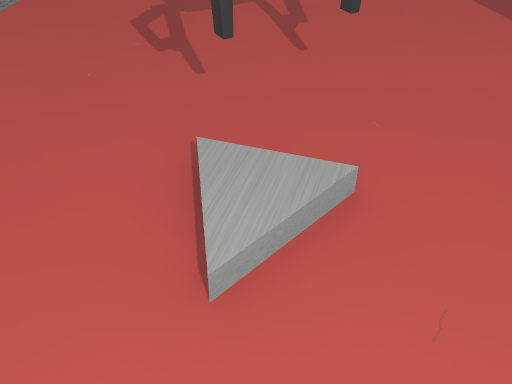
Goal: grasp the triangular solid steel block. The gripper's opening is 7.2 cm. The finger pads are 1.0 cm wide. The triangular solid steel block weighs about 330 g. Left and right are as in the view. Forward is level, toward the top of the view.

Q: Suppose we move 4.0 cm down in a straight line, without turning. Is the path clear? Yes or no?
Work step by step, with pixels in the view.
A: Path of the gripper's tip: [290, 22] to [286, 92]
Height above the table: 5.0 cm to 1.0 cm
Nothing is in the way.
Answer: Yes
